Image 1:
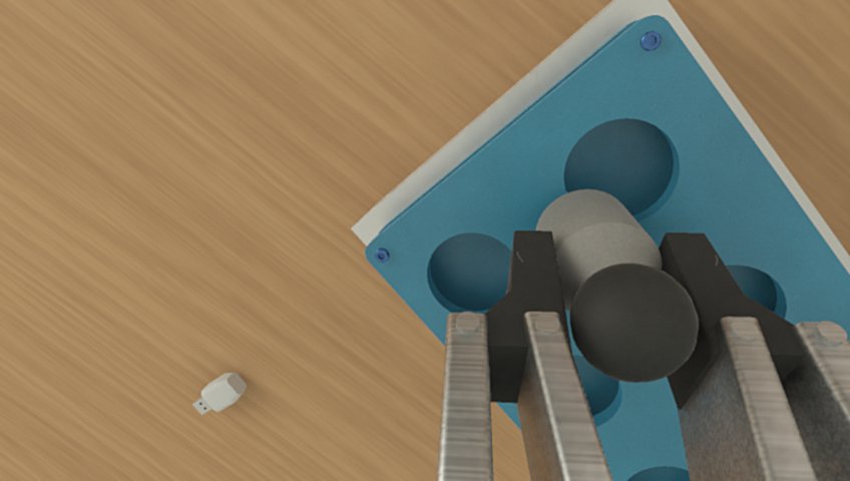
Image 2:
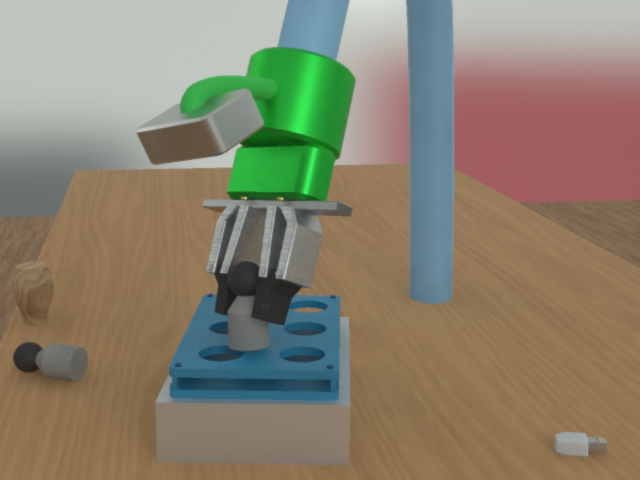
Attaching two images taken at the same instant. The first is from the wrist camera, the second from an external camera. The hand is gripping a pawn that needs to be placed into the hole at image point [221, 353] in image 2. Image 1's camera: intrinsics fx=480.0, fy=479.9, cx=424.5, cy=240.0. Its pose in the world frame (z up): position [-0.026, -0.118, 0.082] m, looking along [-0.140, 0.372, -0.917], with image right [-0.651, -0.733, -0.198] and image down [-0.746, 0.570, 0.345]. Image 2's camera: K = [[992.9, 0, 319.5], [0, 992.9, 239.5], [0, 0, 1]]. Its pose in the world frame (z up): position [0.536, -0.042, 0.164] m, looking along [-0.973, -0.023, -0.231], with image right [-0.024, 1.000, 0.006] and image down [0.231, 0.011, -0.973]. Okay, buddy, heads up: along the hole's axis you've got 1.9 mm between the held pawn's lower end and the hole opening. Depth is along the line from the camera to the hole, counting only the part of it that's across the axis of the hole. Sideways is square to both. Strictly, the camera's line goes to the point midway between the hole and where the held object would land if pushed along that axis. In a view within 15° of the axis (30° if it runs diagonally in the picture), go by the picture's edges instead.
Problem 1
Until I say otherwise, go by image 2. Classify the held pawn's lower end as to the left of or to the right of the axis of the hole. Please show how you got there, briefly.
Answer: Leading end at (249, 347), hole at (221, 353)
Gap along the axis ≈ 1.9 mm
Pushed straight in, it lands at (249, 349)
Its miss has a component of 28.2 px right
Scale that way ≈ 1.56 px/mm
Offset = 28.2 / 1.56 = 18.1 mm
So: right

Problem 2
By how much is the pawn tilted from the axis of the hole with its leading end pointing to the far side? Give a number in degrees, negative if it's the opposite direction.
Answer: -8

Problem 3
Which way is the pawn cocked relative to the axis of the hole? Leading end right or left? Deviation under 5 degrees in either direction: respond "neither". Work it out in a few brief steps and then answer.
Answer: Leading end at (249, 347)
50 mm back along its center line: (246, 270)
If it were straight, that would be at (248, 272)
The difference has a component of 2.3 px left
At about 1.57 px/mm, that's 2.3 / 1.57 = 1.5 mm
Its rear end leans asin(1.5 / 50) = 2° that way, so its leading end points right
So: neither

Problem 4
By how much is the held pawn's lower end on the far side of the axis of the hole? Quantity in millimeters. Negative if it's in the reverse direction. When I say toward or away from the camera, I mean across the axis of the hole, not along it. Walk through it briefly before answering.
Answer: Image 2: leading end at (249, 347), hole at (221, 353)
Image 1: leading end at (582, 232), hole at (620, 174)
Let g be the gap along the axis, d the offset away from image 2's camera, and s the offset to the right in image 2
s ≈ 18.2 mm
In image 2 it looks 3.5 mm out along the axis: 0.94 g + 0.34 d - 0.01 s = 3.5
In image 1 it looks 7.2 mm out along the axis: 0.28 g + 0.96 d + 0.09 s = 7.2
Solving: g = 2.0 mm, d = 5.2 mm
So: +5.2

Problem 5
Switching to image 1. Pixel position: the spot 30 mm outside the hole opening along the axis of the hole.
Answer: (644, 204)

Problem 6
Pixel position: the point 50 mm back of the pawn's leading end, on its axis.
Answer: (640, 338)

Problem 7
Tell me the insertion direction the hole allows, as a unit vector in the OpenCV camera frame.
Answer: [0.20, -0.35, 0.92]

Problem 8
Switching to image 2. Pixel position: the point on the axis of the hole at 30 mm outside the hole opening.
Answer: (220, 308)

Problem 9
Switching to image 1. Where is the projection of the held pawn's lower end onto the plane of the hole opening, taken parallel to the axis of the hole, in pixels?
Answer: (581, 230)

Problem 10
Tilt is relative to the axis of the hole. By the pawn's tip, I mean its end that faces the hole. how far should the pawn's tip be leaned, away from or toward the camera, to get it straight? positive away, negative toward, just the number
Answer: +7°

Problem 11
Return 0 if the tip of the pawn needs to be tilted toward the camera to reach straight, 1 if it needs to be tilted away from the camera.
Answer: 1
